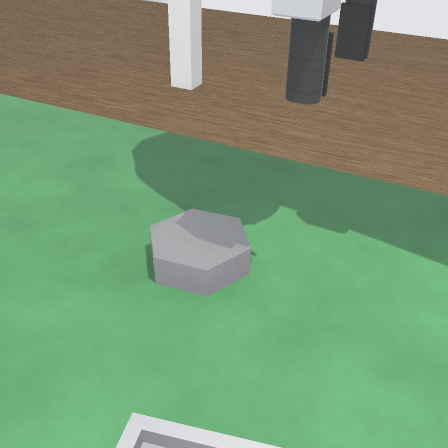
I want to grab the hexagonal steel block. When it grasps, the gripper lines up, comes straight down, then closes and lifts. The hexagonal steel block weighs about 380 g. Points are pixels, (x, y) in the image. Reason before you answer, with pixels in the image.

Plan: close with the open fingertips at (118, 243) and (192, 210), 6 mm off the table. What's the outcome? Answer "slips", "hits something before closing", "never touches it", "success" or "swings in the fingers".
Way in: clear.
Between the pads: nothing. They close 5 mm to the side of it.
Answer: never touches it
